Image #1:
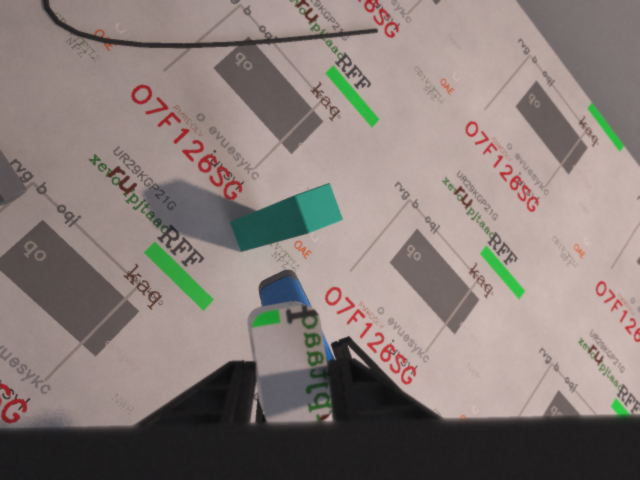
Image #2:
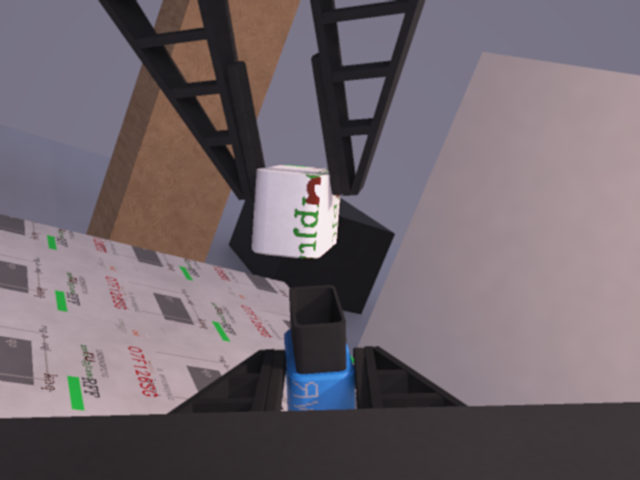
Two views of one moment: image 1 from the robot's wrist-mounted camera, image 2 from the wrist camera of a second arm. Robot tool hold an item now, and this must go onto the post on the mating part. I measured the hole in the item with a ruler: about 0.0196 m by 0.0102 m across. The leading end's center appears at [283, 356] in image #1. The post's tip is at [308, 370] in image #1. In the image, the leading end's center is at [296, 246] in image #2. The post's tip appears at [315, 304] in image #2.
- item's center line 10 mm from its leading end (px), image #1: [289, 362]
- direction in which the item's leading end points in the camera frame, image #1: [-0.16, 0.04, 0.99]
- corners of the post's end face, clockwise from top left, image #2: [288, 287], [334, 284], [347, 324], [294, 328]
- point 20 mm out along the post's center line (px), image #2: [312, 206]
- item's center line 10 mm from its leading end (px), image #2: [299, 197]
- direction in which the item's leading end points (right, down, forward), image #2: [-0.08, 0.98, 0.17]
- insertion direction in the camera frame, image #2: [0.03, 0.95, 0.33]
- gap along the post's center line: 9.1 mm
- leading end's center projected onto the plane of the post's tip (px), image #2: [297, 288]
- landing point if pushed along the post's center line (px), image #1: [281, 343]
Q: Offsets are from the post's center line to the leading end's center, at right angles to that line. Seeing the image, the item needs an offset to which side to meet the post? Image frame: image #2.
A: The right
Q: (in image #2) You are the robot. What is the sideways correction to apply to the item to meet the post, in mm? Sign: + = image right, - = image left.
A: +3.5 mm
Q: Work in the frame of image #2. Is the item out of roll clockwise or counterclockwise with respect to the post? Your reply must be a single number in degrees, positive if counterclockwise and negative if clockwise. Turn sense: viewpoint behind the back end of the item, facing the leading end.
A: -18
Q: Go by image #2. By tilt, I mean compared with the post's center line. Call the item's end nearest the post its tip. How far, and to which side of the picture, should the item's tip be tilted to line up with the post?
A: 6° to the right
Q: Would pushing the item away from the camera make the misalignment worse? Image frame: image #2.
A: Yes
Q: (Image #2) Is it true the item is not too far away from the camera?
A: No
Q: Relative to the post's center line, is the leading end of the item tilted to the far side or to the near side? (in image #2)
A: near side
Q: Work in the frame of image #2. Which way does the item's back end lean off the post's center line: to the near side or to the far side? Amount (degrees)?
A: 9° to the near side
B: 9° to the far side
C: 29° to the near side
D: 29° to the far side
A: B
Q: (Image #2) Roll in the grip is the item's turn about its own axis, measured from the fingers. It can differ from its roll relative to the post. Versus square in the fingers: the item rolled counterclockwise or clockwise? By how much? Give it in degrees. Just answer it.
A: 8° counterclockwise
